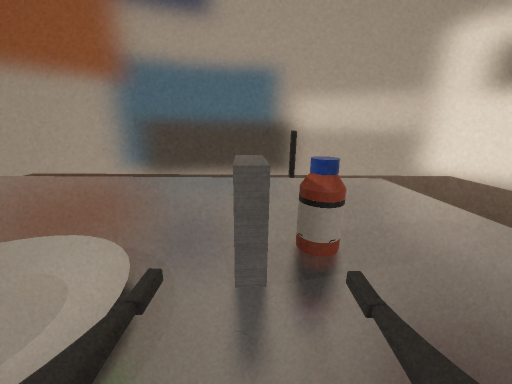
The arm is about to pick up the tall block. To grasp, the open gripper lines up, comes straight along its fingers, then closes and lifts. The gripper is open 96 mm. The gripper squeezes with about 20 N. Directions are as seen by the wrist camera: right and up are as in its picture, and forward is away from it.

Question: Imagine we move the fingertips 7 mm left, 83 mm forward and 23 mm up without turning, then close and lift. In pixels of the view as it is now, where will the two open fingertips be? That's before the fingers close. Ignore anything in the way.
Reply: [193, 214] and [300, 216]

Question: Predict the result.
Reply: It's held firmly, and lifts cleanly.

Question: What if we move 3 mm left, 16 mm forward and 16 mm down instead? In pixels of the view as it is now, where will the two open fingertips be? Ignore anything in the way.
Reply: [169, 291] and [330, 293]

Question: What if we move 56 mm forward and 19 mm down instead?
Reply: [193, 271] and [316, 273]

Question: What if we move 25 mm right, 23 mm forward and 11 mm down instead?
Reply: [218, 279] and [371, 281]

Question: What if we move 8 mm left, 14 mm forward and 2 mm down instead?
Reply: [159, 268] and [321, 270]

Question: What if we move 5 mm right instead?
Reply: [172, 274] and [355, 277]

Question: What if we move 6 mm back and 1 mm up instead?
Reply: [157, 277] and [351, 280]

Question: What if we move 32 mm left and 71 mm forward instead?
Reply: [161, 243] and [274, 244]

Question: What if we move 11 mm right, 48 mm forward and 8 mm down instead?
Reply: [204, 261] and [334, 262]
